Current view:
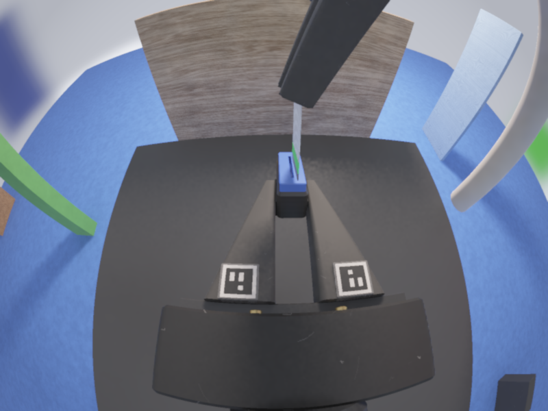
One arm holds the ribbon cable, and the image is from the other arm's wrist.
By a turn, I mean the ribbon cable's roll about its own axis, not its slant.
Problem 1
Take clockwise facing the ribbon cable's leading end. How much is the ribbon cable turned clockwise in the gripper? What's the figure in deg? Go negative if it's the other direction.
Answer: 2
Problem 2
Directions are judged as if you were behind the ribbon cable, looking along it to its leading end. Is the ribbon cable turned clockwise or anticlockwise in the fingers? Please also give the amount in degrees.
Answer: anticlockwise, 2 degrees
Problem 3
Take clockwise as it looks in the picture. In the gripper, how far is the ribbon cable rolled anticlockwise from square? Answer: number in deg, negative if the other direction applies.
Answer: 2
